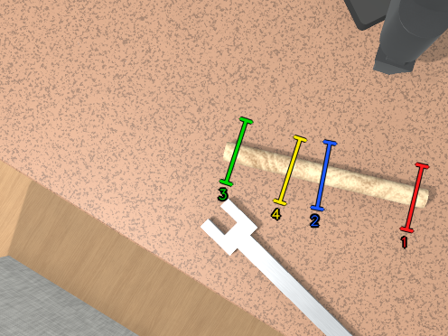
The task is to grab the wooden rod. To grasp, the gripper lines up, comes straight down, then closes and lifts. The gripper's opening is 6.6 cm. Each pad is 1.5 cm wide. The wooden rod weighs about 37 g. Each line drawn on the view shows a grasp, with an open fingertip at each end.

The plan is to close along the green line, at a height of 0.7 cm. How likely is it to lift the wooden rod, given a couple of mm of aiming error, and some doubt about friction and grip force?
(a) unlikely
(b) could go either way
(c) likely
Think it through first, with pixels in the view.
Open fingertips: (226, 182) and (246, 120)
Way in: clear.
The fingers overlap it by 1.3 cm from their tips.
Width at the pads: 2.0 cm
Once gripped, the pads press on it head-on.
Weight: about 37 g
Center of mass: (325, 175), 9.2 cm horizontally from the middle of where it's gripped
The pads can hold that.
Answer: c
